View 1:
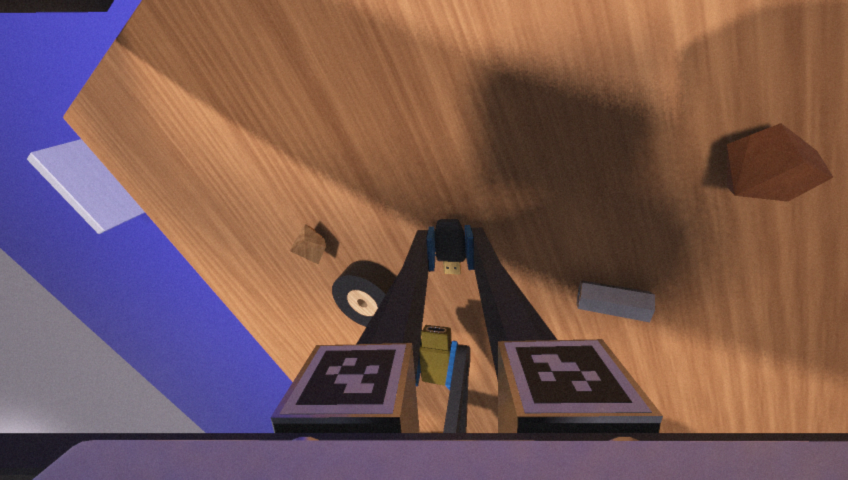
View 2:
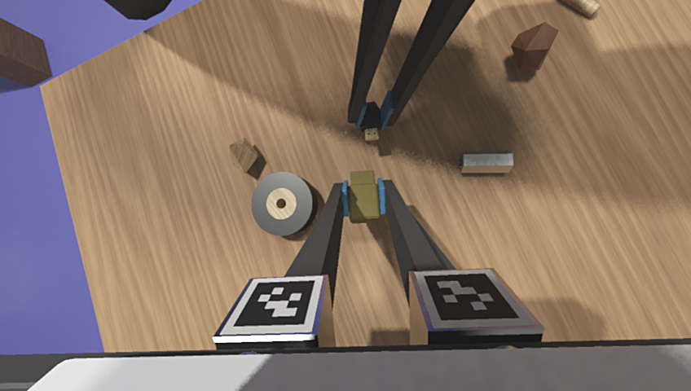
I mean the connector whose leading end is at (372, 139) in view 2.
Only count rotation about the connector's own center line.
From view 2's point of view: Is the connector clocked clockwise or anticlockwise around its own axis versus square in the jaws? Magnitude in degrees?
anticlockwise, 17°

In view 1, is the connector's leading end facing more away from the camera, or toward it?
away

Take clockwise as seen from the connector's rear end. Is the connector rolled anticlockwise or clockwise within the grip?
clockwise

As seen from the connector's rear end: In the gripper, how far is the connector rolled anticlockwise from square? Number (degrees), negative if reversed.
-17
